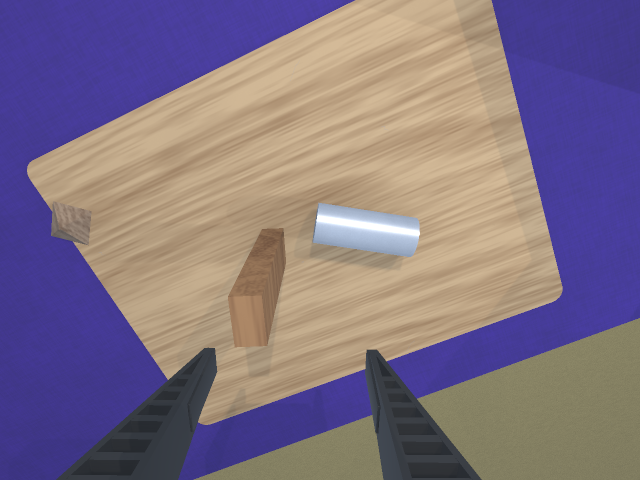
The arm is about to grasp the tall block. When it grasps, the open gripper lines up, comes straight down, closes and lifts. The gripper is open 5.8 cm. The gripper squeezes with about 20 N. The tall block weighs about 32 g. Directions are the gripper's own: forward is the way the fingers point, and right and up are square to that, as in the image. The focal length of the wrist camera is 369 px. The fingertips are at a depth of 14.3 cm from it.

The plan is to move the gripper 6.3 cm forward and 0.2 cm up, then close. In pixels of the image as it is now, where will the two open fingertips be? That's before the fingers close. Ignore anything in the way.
(246, 283) and (352, 285)

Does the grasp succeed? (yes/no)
no

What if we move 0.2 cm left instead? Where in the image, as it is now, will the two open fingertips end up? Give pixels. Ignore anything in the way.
(210, 359) and (359, 361)

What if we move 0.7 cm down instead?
(217, 375) and (364, 376)
